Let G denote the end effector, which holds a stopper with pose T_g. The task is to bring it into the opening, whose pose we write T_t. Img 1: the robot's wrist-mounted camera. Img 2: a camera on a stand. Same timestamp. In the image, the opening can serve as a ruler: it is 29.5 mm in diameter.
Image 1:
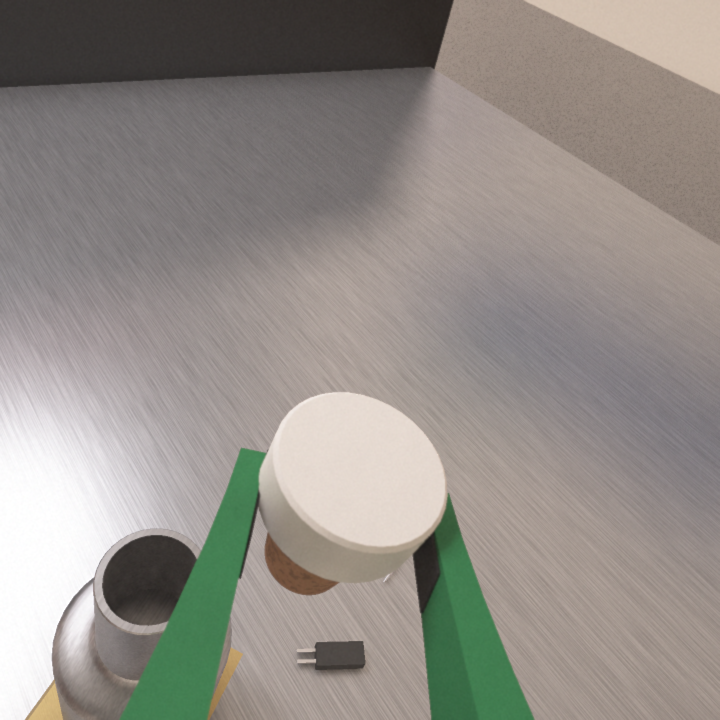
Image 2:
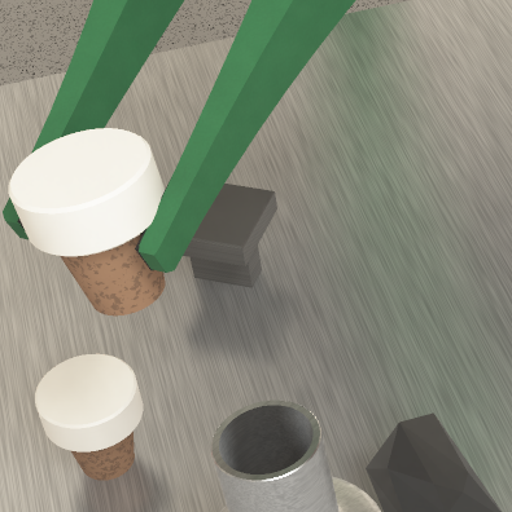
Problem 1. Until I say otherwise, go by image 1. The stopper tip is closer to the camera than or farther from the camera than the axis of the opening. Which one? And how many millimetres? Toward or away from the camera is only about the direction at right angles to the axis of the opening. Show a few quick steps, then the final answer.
Image 1: tip at (305, 553), opening at (152, 577)
Image 2: tip at (128, 291), opening at (265, 439)
Let g be the gap along the axis, d the offset away from image 1's camera, and s the offset to the right in image 1
s ≈ 40.4 mm
In image 1 it looks 6.0 mm out along the axis: 0.4 g + 0.89 d - 0.22 s = 6.0
In image 2 it looks 53.3 mm out along the axis: 0.71 g - 0.54 d + 0.46 s = 53.3
Solving: g = 45.9 mm, d = -3.9 mm
Answer: closer, 3.9 mm
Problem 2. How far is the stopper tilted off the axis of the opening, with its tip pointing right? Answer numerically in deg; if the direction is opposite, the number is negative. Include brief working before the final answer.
Tip at (305, 553)
30 mm back along its center line: (342, 497)
If it were straight, that would be at (333, 495)
The difference has a component of 8.8 px right
At about 4.23 px/mm, that's 8.8 / 4.23 = 2.1 mm
Its tail end leans asin(2.1 / 30) = 4° that way, so its tip points left
Answer: -4
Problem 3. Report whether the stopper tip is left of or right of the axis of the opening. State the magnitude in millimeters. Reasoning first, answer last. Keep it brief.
Tip at (305, 553), opening at (152, 577)
Gap along the axis ≈ 46.3 mm
Pushed straight in, it lands at (273, 618)
Its miss has a component of 127.9 px right
Scale that way ≈ 3.17 px/mm
Offset = 127.9 / 3.17 = 40.3 mm
Answer: right, 40.3 mm
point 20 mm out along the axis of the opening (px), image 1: (155, 549)
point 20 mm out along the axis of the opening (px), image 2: (254, 393)
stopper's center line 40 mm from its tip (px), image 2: (84, 181)
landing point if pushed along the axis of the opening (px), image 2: (163, 399)
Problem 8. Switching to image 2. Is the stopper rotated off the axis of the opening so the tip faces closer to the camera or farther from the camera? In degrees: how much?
closer, 2°
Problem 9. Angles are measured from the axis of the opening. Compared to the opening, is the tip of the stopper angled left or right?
Right.
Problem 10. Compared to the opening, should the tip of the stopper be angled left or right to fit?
Left.
